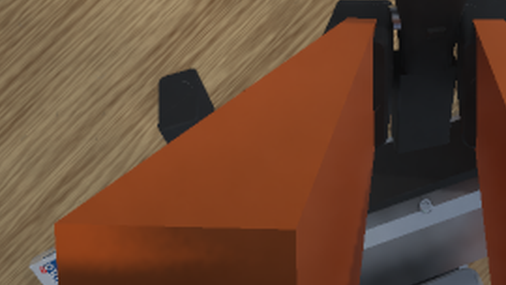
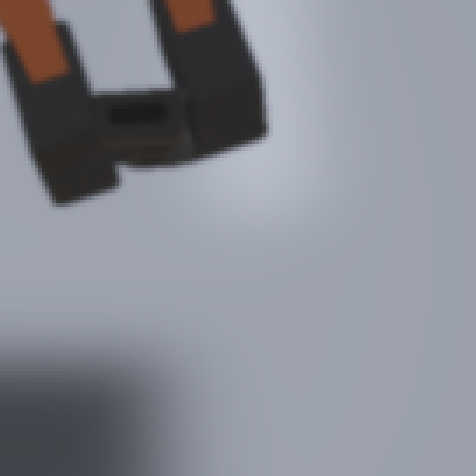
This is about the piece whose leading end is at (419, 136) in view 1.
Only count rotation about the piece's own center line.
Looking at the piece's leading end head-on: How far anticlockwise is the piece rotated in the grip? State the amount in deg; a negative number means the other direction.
-15
